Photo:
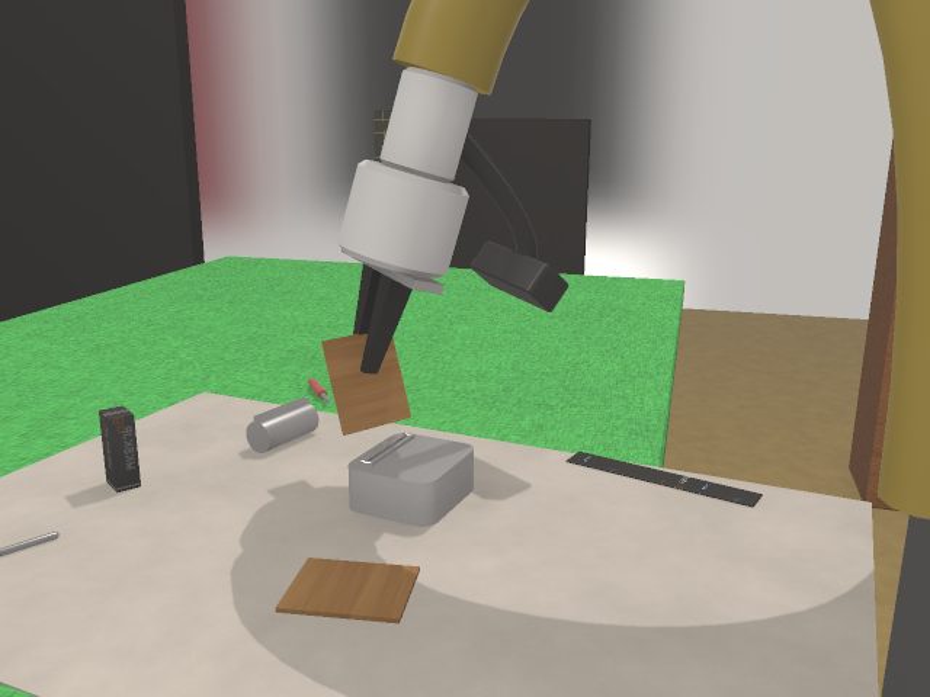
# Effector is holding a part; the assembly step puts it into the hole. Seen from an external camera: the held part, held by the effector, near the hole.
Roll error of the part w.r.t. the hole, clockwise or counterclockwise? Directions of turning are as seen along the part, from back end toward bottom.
Clockwise
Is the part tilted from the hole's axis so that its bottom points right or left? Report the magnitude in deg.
Right, 12 degrees
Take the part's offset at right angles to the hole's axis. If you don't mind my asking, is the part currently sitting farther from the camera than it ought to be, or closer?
farther
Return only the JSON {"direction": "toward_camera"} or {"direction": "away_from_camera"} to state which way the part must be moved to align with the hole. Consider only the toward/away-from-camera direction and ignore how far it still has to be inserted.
{"direction": "toward_camera"}
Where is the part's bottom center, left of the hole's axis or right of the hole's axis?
Left
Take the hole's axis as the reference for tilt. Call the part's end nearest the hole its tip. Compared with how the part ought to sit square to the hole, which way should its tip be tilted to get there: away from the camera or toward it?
Away from the camera
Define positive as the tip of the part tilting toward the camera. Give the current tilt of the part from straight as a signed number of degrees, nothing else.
17
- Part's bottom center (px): (378, 426)
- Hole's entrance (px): (388, 446)
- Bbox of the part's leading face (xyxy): [342, 417, 411, 435]
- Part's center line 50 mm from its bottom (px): (360, 350)
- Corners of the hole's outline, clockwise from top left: (365, 460), (405, 433), (409, 434), (370, 460)
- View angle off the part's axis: 86 degrees
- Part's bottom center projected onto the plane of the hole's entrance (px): (378, 437)
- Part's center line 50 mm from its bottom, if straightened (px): (376, 350)
